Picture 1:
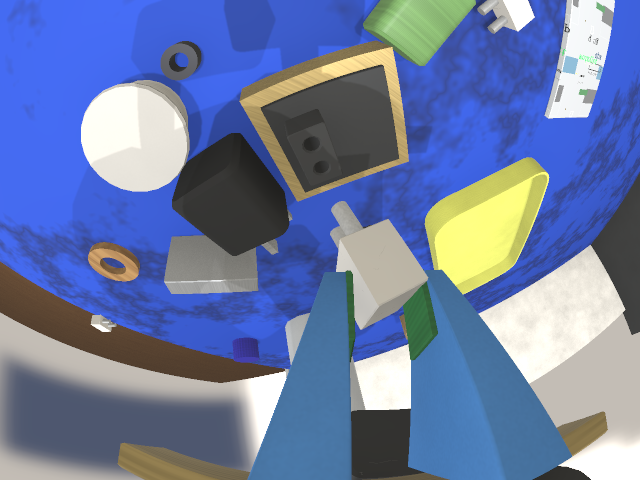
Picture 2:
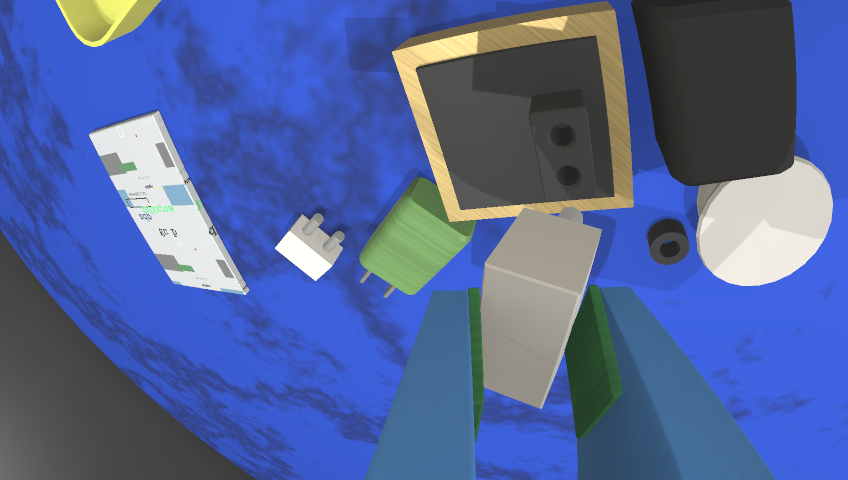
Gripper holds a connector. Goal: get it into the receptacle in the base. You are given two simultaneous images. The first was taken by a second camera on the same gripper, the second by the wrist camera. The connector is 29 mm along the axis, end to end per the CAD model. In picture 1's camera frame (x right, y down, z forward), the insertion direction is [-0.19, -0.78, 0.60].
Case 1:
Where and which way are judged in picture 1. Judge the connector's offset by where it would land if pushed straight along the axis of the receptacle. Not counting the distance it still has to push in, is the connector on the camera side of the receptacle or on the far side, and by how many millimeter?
On the camera side, 0.8 mm.

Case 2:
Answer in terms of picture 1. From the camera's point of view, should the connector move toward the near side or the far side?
Toward the far side.
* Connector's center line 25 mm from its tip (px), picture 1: (381, 294)
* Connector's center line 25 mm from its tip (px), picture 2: (526, 326)
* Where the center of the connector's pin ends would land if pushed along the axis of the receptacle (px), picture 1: (316, 155)

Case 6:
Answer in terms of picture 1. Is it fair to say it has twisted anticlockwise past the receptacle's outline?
No
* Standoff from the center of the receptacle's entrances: 34.1 mm
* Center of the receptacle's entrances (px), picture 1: (317, 156)
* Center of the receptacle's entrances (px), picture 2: (564, 157)

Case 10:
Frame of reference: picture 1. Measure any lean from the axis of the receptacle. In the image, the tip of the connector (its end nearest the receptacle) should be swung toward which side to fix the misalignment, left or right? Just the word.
right
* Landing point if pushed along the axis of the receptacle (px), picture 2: (566, 160)
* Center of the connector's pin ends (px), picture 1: (337, 219)
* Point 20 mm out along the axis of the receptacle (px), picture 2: (564, 200)
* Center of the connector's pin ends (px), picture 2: (565, 244)
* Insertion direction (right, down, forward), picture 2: [0.27, -0.63, 0.73]

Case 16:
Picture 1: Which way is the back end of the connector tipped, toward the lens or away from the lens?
Away from the lens

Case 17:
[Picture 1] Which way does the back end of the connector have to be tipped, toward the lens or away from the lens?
Toward the lens

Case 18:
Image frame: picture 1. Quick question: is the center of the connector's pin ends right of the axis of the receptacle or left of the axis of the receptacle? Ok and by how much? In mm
Left, 0.3 mm

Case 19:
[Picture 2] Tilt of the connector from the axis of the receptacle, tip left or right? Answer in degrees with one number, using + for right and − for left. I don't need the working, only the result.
12

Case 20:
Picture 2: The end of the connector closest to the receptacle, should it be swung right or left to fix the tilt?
It should be swung left.

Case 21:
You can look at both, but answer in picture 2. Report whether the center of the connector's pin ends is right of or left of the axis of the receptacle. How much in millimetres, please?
Right, 0.3 mm
